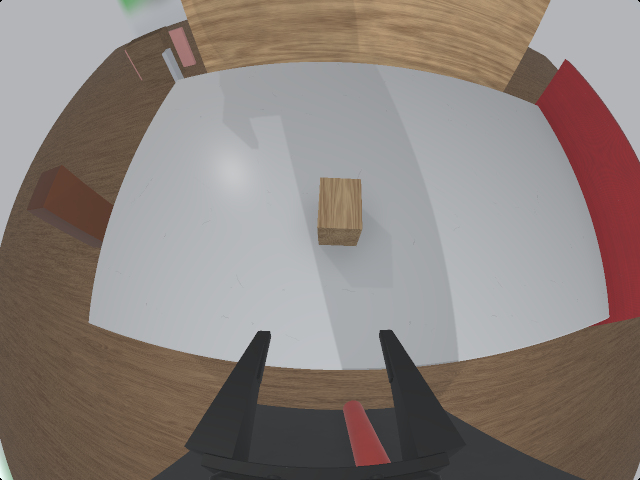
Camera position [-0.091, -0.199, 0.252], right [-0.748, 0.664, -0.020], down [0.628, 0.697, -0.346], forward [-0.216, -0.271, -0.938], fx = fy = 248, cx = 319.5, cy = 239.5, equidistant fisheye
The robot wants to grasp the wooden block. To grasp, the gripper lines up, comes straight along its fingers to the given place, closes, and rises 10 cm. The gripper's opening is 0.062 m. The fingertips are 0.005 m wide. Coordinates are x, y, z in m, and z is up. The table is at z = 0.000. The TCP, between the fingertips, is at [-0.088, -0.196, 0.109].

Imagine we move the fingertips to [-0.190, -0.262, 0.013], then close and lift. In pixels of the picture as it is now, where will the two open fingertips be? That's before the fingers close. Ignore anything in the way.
[325, 218] and [382, 218]

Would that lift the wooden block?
No
